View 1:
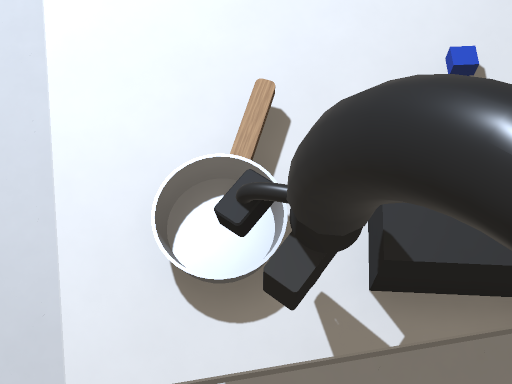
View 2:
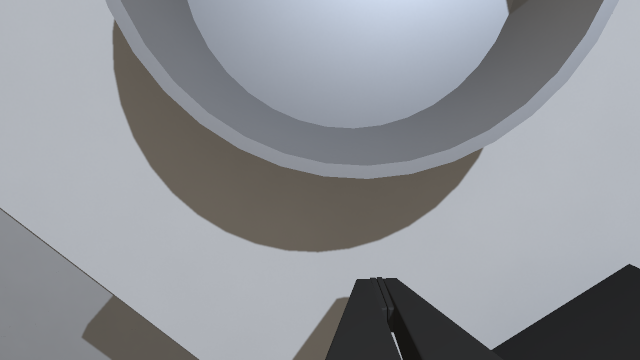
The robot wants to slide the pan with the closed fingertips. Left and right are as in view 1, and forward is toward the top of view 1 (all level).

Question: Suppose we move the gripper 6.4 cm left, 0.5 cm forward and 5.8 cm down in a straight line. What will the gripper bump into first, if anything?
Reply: The table
